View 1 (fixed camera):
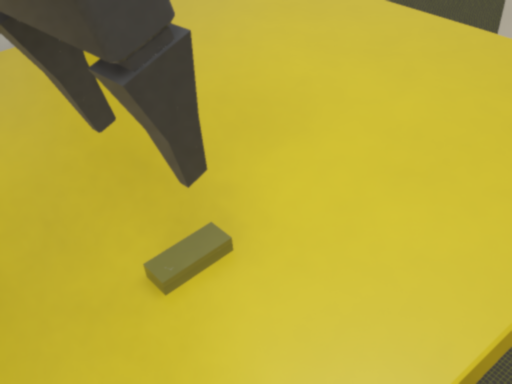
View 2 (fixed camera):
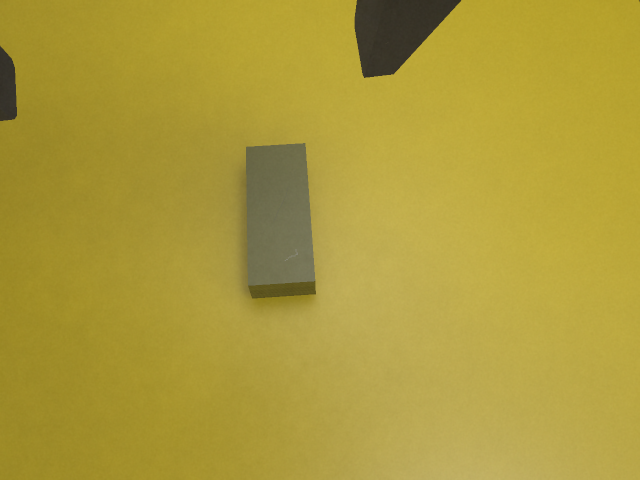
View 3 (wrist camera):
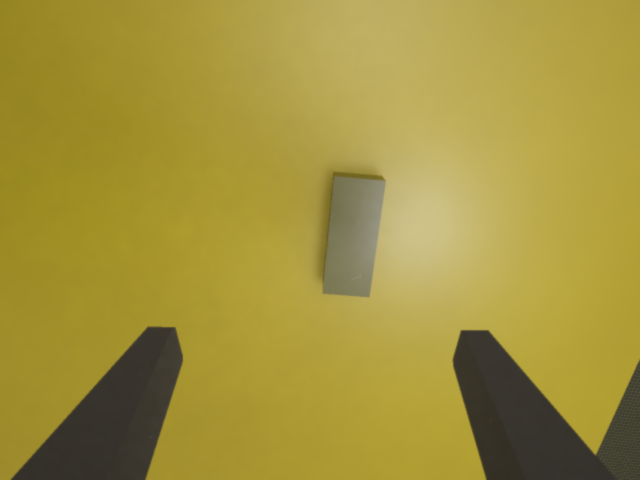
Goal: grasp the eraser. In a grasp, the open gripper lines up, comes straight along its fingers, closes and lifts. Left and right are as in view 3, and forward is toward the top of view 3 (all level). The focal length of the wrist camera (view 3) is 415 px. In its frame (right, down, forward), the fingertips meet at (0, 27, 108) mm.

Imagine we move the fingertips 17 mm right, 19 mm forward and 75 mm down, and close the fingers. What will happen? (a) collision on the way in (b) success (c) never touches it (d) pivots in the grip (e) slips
b

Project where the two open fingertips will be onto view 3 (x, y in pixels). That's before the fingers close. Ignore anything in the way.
(272, 201) and (445, 203)

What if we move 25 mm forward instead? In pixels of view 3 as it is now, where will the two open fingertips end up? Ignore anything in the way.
(167, 253) and (467, 256)

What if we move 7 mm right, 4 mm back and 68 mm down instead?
(249, 258) and (421, 260)

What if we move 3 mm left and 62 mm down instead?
(221, 255) and (401, 257)
